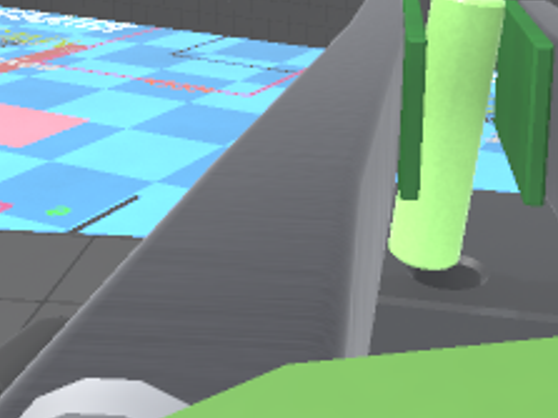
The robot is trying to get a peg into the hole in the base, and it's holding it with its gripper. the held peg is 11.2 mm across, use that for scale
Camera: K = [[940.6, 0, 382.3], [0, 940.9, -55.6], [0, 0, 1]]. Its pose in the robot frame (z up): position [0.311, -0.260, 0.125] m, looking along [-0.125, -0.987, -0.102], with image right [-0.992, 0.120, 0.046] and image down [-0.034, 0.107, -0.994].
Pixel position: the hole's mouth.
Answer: [447, 270]
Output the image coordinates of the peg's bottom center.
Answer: [423, 254]
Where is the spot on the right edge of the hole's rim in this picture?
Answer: [482, 273]
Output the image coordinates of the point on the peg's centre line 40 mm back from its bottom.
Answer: [468, 4]
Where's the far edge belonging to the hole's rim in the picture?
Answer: [448, 255]
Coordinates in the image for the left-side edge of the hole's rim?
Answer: [413, 267]
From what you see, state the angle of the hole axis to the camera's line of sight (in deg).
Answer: 65°
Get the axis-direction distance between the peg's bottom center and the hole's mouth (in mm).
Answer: 6.1 mm
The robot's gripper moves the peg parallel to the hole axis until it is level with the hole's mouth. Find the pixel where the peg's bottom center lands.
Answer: [421, 292]
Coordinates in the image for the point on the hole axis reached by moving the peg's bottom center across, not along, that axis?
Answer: [449, 234]
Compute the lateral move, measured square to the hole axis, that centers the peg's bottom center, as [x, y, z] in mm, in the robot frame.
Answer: [-5.7, -7.4, 0.0]
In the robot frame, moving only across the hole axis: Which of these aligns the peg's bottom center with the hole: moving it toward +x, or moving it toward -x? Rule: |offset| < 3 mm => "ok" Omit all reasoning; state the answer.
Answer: -x
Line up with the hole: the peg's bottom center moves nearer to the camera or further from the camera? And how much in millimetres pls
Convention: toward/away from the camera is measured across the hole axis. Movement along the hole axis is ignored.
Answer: Further, 8.4 mm
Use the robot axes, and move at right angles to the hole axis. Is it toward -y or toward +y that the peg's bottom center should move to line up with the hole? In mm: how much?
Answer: -y, 7.4 mm
